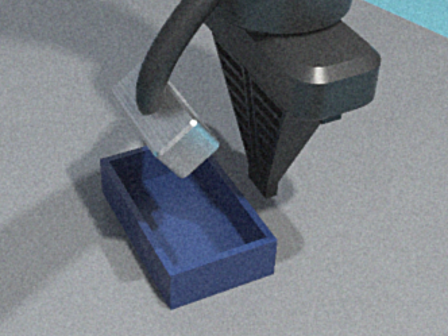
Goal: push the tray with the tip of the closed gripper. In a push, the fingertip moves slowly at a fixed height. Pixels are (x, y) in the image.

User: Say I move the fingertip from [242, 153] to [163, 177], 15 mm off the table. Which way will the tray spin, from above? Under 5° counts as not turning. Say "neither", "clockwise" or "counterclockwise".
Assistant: counterclockwise
